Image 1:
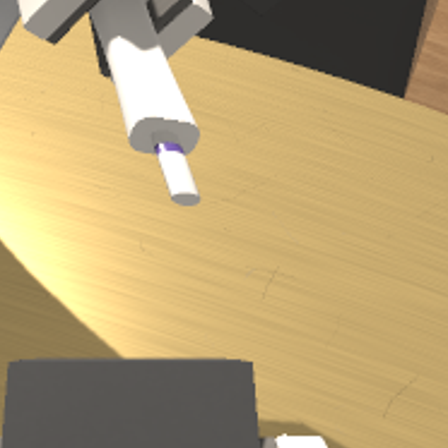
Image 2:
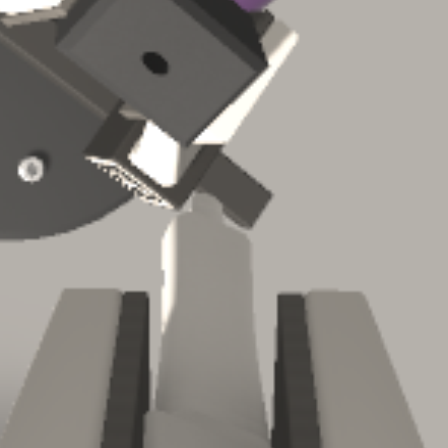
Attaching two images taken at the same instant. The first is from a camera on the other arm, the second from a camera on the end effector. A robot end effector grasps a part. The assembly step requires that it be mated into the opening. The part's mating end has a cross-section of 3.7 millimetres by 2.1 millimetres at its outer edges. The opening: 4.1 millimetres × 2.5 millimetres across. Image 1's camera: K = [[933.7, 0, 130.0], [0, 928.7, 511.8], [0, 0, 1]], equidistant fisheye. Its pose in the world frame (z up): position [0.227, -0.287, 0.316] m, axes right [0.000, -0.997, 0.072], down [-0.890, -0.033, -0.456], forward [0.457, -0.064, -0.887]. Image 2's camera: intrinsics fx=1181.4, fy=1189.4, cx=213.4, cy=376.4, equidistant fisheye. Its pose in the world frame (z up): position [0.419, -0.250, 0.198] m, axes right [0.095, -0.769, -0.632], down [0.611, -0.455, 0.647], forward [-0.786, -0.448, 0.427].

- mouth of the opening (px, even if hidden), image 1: (125,391)
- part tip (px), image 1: (186,199)
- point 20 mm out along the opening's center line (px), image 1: (125,246)
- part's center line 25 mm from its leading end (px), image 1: (145,85)
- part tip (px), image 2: (207,203)
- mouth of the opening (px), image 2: (155,63)
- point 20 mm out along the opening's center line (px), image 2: (164,132)
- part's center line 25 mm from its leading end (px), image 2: (208,298)
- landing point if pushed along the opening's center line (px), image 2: (188,102)
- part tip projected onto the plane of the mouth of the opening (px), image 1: (195,384)
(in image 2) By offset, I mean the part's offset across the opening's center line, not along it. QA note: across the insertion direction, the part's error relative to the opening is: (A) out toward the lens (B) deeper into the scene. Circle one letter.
B
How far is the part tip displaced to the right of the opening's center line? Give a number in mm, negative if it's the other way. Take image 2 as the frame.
3.4
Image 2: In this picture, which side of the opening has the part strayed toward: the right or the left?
It has strayed toward the right.
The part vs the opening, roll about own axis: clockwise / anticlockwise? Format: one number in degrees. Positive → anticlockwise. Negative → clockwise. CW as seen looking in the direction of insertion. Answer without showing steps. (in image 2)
18.0
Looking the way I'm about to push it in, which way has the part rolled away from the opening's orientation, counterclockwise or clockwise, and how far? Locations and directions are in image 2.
Counterclockwise, 18.0°.
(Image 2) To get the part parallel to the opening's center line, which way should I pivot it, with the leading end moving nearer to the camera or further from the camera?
nearer
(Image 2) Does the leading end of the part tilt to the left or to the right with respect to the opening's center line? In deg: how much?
right, 3.5°
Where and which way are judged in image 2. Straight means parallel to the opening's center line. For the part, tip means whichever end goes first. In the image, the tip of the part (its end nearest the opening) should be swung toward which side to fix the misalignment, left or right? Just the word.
left
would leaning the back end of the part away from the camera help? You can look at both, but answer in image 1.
no
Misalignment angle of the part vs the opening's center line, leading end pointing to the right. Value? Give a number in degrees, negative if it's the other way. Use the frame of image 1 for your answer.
10.2
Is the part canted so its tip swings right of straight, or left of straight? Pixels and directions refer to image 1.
Right
